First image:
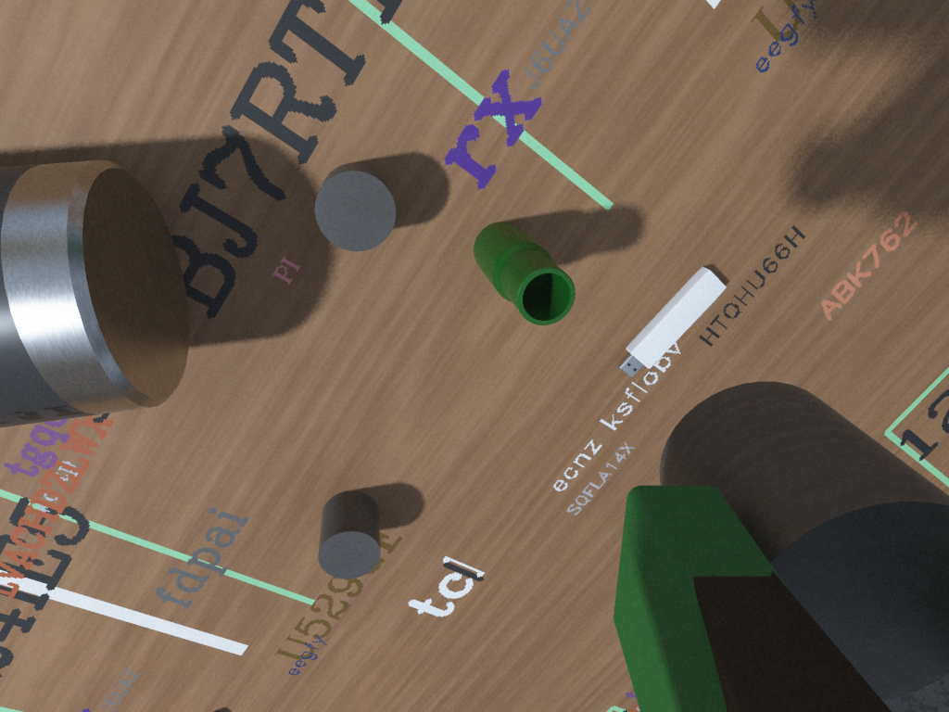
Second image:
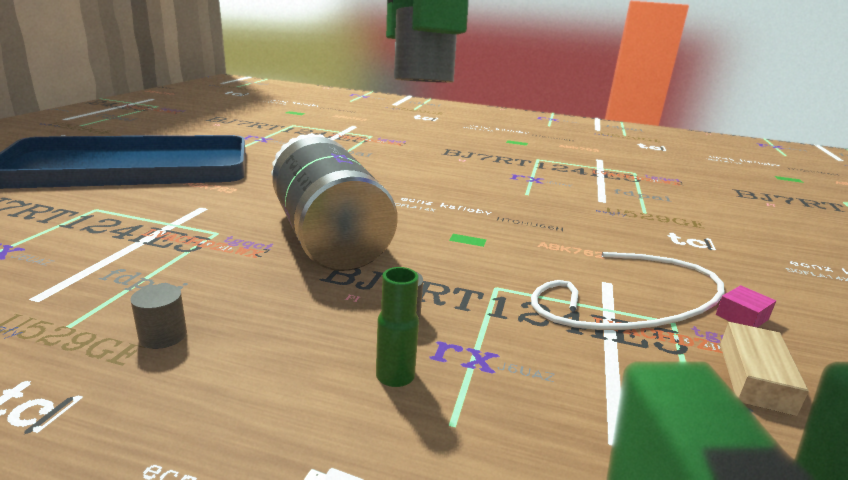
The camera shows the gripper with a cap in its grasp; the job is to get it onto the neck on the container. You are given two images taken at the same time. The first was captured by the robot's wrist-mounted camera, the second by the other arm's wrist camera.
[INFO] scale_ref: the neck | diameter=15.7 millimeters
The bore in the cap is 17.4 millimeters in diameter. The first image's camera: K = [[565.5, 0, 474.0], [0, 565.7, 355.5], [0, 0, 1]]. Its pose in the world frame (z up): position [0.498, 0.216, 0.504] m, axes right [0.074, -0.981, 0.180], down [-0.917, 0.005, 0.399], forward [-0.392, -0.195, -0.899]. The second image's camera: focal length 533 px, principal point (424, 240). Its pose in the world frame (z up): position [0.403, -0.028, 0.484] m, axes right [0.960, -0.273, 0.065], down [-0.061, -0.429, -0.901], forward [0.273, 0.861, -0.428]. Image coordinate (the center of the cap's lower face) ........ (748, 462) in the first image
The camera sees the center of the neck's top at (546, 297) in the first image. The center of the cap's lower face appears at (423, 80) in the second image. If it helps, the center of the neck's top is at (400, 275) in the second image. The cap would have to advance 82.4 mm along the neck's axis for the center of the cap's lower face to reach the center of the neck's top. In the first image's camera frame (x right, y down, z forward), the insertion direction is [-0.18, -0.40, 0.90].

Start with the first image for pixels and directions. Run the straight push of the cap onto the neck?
No. Tilt the cap's tail end 10° to the right and 3° toward the bottom of the picture, pivoting on its leading end. Move the cap 4.9 mm toward the bottom of the picture. Then push it straight on.
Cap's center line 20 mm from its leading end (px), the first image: (847, 578)
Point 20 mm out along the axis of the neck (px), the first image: (572, 324)
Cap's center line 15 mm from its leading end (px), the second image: (426, 38)
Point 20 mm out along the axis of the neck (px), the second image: (402, 233)
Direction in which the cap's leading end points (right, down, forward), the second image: [-0.05, 0.97, 0.25]
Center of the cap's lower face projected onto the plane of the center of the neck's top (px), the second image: (411, 274)
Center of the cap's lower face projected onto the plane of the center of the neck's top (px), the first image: (549, 279)
